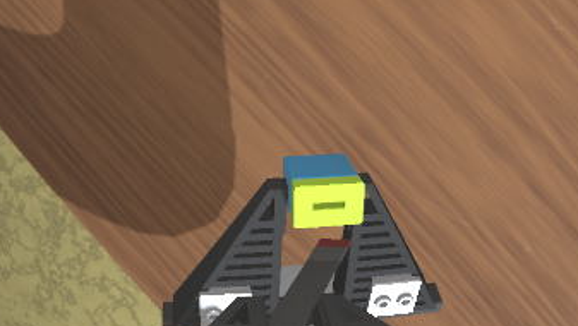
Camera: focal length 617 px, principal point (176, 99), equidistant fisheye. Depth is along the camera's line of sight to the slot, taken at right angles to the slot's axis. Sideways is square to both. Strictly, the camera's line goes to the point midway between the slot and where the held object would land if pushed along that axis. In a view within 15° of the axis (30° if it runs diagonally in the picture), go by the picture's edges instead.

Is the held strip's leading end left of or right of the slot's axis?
Left
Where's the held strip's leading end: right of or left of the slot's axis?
Left
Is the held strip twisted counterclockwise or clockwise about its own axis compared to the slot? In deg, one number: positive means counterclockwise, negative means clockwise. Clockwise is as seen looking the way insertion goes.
10
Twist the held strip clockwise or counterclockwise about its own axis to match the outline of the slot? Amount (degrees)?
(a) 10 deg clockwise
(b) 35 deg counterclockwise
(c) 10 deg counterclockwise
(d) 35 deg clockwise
a
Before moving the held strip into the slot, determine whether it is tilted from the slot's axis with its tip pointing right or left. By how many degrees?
26 deg right
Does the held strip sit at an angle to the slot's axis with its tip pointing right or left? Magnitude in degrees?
26 deg right
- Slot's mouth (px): (329, 205)
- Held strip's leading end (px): (335, 240)
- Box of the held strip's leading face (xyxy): [320, 238, 351, 242]
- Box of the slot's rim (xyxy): [313, 201, 345, 210]
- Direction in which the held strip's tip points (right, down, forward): [0.49, -0.28, 0.82]
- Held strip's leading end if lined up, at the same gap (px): (345, 239)
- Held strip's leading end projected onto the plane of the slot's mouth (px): (320, 206)
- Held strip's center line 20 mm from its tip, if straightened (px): (354, 283)
